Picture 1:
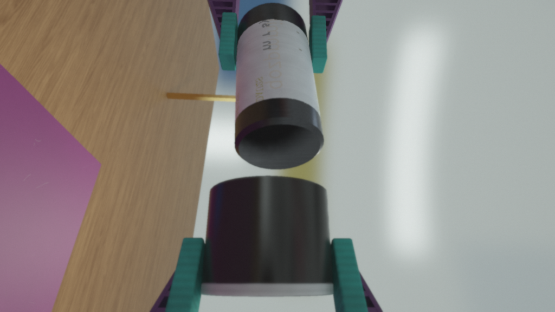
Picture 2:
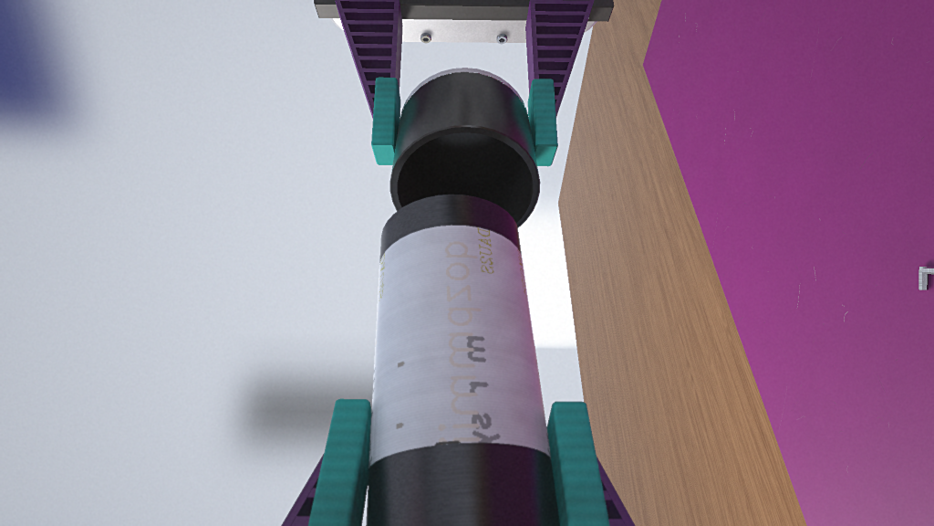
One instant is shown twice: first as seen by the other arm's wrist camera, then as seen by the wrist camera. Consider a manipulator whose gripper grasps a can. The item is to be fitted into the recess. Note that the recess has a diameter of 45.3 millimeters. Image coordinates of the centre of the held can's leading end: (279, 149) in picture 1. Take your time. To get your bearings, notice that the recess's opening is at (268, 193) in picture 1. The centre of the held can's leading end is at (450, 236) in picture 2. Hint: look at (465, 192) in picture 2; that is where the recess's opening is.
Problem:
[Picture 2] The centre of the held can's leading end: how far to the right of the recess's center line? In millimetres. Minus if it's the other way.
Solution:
-4.7

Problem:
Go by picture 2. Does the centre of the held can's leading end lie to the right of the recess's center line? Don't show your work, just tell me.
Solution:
no

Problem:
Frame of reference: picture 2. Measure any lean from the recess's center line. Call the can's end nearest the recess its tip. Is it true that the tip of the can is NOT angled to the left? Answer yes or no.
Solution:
no

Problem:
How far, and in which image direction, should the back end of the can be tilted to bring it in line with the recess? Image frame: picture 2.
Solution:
3° to the left

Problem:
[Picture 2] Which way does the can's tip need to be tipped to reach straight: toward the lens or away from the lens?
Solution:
Away from the lens, by 10°.

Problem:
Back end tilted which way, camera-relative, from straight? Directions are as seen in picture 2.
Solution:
Away from the camera.

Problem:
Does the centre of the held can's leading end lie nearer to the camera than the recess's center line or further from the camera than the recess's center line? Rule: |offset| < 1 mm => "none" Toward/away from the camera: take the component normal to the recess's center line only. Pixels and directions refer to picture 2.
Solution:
none

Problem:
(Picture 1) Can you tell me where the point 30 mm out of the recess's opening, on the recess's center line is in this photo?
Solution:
(269, 131)

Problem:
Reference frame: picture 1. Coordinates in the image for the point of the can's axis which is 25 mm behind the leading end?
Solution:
(276, 108)

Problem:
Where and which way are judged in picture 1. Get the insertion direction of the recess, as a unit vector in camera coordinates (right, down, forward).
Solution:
[0.00, 0.92, -0.38]

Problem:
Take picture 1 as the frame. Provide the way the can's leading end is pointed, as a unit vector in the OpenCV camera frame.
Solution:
[0.05, 0.85, -0.53]

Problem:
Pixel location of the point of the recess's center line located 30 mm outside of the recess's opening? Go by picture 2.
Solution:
(465, 255)

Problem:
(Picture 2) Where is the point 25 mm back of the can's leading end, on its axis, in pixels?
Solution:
(453, 307)

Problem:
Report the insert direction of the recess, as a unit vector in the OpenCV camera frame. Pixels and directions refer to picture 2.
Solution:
[-0.01, -0.71, 0.70]

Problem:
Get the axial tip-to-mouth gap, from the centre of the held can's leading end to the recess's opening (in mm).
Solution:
21.2

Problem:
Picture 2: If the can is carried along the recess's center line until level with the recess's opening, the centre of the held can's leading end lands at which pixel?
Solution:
(451, 193)

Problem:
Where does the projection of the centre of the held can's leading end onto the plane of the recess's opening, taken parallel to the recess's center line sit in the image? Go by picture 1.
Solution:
(279, 194)
